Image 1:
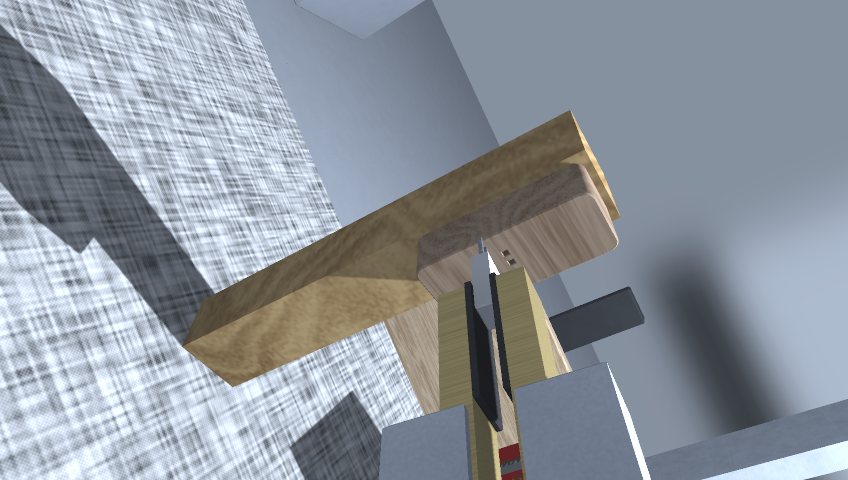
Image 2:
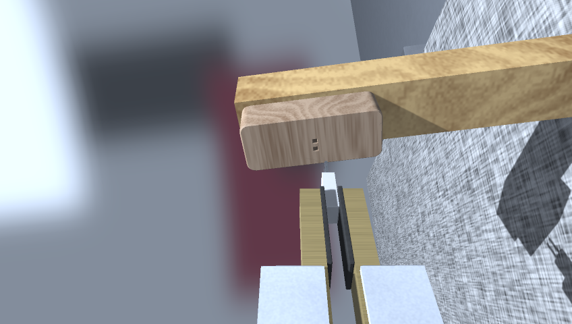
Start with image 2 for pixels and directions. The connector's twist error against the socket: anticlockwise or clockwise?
The twist error is clockwise.

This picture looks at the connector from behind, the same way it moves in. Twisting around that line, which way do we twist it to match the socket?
Counterclockwise.

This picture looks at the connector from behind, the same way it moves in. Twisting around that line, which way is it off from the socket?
Clockwise.

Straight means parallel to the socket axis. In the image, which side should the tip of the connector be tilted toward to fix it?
Left

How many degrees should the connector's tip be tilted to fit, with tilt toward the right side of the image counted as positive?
-2°

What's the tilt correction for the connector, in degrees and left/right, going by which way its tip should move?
2° left

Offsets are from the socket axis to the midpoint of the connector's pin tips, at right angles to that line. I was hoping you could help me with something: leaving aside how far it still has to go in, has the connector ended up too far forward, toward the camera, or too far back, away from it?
back

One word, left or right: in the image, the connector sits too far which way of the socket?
right

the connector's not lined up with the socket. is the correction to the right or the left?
to the left

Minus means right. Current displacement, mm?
-2.6 mm
